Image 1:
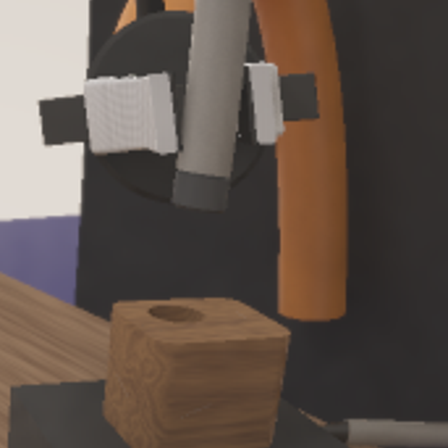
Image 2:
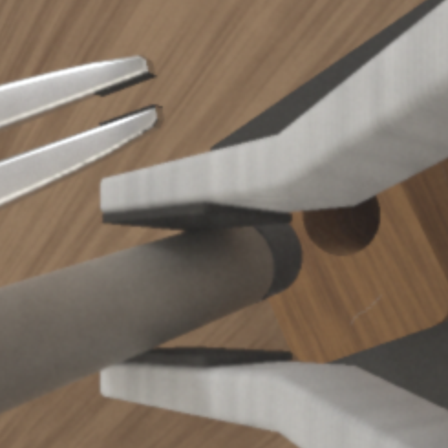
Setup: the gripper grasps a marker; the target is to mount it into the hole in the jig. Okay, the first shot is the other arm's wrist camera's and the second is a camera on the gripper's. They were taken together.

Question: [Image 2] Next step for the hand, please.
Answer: Tilt the marker's rear end 4 degrees up in the image and 2 degrees away from the camera, pivoting on its leading end. Shift the marker 3.9 mm up in the image and 1.9 mm away from the camera. Then guide it straight in.
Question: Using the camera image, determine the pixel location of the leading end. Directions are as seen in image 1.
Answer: [198, 209]
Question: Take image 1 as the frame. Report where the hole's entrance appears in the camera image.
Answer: [176, 313]
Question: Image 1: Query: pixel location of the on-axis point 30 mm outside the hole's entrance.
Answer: [186, 209]
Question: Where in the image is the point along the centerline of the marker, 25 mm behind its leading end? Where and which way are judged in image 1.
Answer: [210, 120]
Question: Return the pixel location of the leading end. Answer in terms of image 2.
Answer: [264, 252]
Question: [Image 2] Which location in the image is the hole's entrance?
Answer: [340, 215]
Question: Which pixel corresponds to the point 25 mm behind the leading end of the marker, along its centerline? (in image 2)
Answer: [180, 283]
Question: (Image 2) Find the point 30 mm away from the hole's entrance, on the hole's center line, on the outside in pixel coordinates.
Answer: [251, 233]
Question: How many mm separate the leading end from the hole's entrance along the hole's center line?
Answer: 30.0 mm
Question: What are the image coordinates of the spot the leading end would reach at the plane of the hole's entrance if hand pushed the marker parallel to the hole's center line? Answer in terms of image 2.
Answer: [353, 231]
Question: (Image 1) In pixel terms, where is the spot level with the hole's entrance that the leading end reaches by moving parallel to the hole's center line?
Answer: [188, 312]
